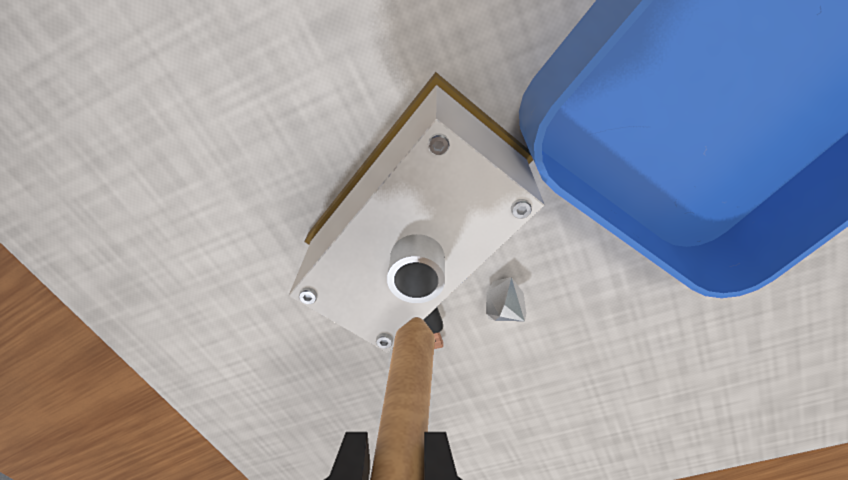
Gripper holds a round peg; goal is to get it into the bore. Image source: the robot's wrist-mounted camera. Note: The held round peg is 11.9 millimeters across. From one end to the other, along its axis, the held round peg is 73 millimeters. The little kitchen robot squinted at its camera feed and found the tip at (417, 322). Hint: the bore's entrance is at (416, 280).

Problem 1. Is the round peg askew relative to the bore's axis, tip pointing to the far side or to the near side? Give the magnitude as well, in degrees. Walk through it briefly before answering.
If it were straight, the round peg would be seen about 41° from end-on
It's seen about 42° from end-on
Its rear end leans 42 - 41 = 1° to the far side, so its tip points to the near side
Answer: 1 deg to the near side

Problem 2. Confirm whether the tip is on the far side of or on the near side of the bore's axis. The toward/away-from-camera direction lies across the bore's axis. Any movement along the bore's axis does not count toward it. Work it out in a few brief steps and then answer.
Tip at (417, 322), bore at (416, 280)
Gap along the axis ≈ 13.0 mm
Pushed straight in, it lands at (418, 296)
Its miss has a component of 15.7 px to the far side
Scale that way ≈ 2.42 px/mm
Offset = 15.7 / 2.42 = 6.5 mm
Answer: far side

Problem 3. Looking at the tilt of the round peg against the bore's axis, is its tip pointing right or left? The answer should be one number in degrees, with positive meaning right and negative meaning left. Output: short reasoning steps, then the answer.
Tip at (417, 322)
30 mm back along its center line: (407, 400)
If it were straight, that would be at (412, 400)
The difference has a component of 5.8 px left
At about 3.87 px/mm, that's 5.8 / 3.87 = 1.5 mm
Its rear end leans asin(1.5 / 30) = 3° that way, so its tip points right
Answer: 3

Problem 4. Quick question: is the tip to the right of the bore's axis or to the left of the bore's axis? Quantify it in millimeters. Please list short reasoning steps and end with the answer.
Tip at (417, 322), bore at (416, 280)
Gap along the axis ≈ 13.0 mm
Pushed straight in, it lands at (418, 296)
Its miss has a component of 3.2 px right
Scale that way ≈ 3.04 px/mm
Offset = 3.2 / 3.04 = 1.1 mm
Answer: 1.1 mm right

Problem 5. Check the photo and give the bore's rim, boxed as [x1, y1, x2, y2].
[393, 262, 438, 298]

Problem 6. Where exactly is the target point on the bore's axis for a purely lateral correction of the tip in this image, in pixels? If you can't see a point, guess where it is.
(414, 306)

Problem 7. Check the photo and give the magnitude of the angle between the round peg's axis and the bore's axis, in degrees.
3
